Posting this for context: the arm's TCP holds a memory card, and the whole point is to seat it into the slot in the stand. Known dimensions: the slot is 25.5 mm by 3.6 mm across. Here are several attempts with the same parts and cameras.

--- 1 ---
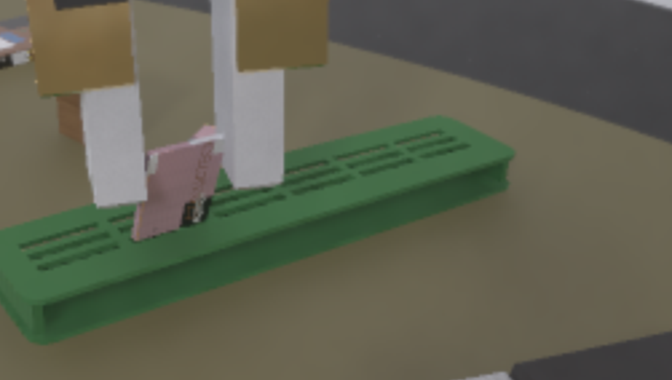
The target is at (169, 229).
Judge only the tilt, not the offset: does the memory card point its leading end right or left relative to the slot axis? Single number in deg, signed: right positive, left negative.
-9
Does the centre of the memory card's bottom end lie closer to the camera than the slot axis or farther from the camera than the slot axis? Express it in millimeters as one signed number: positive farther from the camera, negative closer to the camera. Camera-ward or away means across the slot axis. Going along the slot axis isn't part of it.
-0.2
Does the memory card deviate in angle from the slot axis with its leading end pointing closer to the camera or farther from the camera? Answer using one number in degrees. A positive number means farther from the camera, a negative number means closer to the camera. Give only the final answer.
16
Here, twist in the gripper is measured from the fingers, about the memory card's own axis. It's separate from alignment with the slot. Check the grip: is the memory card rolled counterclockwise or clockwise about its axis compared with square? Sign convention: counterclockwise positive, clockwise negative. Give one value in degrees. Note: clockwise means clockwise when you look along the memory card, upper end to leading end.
18

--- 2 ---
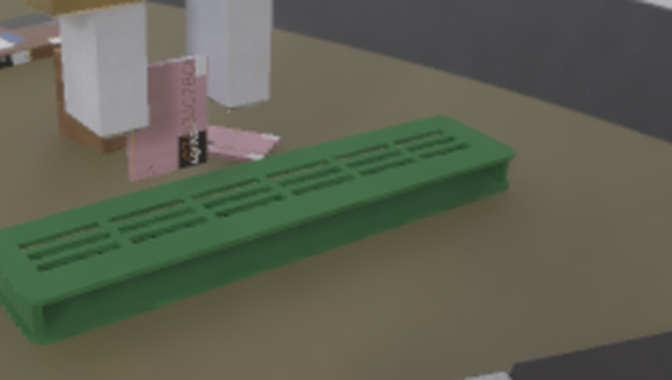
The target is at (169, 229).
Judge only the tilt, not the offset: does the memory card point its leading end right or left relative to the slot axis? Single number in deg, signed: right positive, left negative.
0
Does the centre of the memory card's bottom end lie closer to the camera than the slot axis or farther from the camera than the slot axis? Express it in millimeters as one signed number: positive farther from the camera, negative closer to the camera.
0.0
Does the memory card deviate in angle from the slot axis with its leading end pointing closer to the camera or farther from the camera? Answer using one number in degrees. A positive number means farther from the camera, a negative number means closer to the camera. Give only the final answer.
0
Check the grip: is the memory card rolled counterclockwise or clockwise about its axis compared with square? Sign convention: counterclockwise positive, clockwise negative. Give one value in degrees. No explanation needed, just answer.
0

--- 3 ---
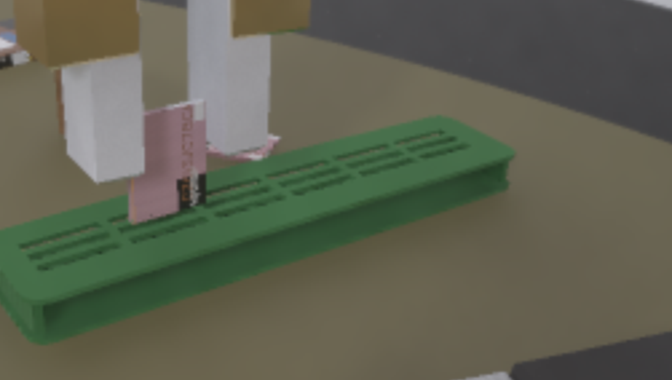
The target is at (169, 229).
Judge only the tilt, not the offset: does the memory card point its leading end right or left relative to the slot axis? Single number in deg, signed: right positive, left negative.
0
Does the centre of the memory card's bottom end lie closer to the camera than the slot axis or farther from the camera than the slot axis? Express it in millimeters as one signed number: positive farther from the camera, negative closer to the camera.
-0.6
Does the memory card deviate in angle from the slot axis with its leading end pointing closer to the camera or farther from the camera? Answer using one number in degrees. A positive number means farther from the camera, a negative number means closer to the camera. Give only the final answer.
0
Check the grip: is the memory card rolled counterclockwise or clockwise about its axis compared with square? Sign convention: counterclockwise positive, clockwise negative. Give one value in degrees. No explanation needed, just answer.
4

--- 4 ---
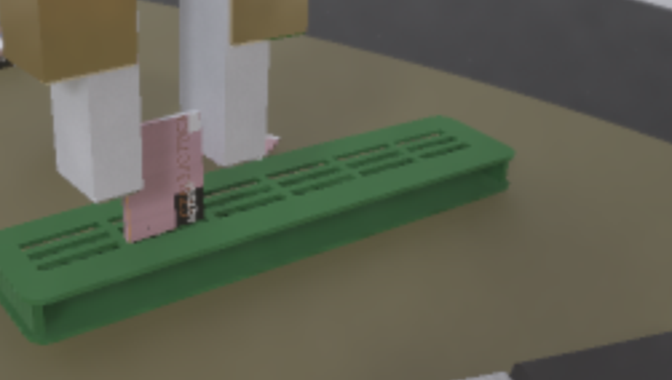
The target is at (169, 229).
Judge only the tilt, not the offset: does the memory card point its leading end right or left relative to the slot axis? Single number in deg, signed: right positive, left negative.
2
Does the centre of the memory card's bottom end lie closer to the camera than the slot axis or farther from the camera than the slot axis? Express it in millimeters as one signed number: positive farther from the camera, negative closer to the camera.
-12.1
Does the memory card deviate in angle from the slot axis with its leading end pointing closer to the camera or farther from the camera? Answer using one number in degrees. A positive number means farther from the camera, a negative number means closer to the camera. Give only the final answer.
-2
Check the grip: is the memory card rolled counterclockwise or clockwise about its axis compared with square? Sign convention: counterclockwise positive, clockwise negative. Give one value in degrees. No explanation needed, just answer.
0

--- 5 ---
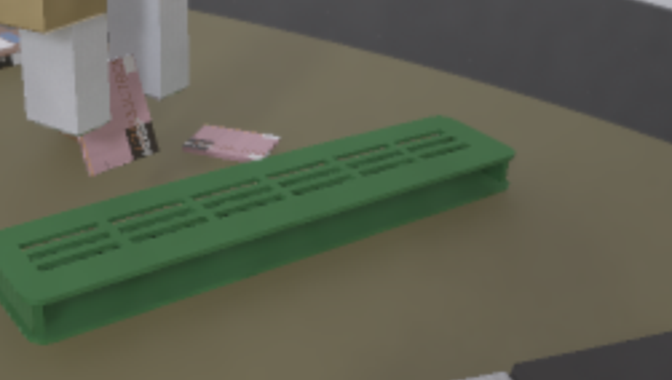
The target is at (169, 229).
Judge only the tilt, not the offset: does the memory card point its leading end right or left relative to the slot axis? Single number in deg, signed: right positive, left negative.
13
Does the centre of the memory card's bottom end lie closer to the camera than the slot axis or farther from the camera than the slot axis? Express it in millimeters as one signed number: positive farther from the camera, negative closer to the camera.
25.7
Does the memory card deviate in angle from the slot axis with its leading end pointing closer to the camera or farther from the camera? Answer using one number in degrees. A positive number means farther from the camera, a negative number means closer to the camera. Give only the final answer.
-14
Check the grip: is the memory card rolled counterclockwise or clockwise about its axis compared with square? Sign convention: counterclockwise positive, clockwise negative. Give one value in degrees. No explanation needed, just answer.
-21

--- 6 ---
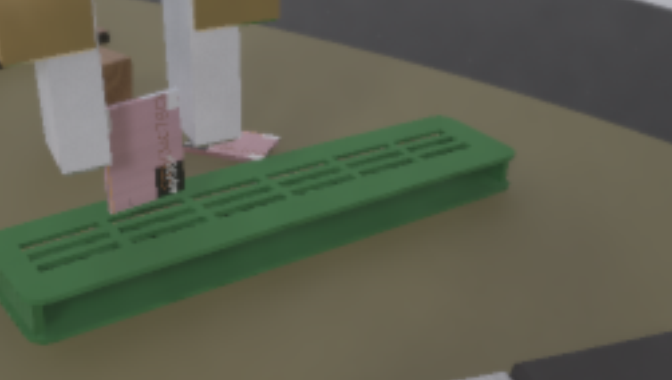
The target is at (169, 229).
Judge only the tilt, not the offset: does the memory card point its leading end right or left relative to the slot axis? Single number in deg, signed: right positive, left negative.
3
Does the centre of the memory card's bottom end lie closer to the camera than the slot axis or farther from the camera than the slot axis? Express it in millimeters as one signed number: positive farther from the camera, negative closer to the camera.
3.5
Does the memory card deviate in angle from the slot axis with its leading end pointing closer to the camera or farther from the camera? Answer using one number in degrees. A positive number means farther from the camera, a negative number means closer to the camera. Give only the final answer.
3
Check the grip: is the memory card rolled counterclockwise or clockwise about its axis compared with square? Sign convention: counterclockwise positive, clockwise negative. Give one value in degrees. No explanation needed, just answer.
11

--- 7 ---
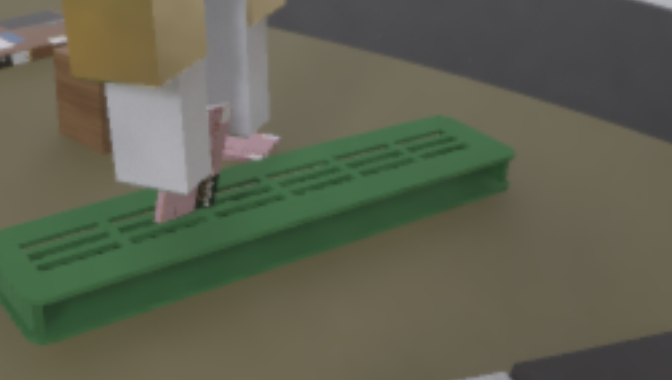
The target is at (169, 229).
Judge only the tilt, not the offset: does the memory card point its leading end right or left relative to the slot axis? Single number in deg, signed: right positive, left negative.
-9
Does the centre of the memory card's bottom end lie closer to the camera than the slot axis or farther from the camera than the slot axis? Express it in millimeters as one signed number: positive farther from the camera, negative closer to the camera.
2.6
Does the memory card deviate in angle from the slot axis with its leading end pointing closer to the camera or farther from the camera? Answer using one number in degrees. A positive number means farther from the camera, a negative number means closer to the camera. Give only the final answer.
-2
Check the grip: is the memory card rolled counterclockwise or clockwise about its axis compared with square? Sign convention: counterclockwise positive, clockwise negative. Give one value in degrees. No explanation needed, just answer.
-14

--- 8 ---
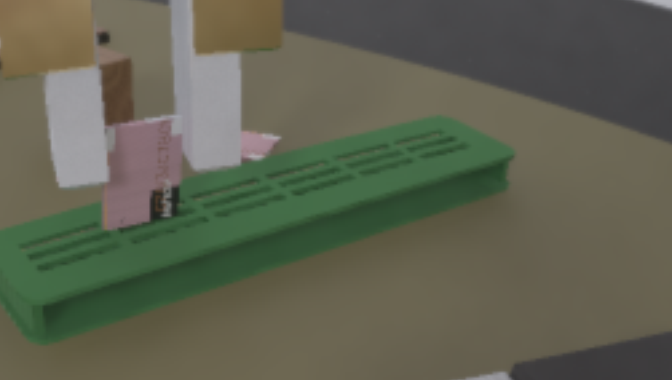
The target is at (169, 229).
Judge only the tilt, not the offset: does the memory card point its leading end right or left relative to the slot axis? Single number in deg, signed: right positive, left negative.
-4
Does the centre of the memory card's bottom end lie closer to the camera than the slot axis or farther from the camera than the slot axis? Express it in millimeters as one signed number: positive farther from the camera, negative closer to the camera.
3.3
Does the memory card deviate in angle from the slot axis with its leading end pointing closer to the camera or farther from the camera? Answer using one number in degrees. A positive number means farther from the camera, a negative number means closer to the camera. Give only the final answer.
1
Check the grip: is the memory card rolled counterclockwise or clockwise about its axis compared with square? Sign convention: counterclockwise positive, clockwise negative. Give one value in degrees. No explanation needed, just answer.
16
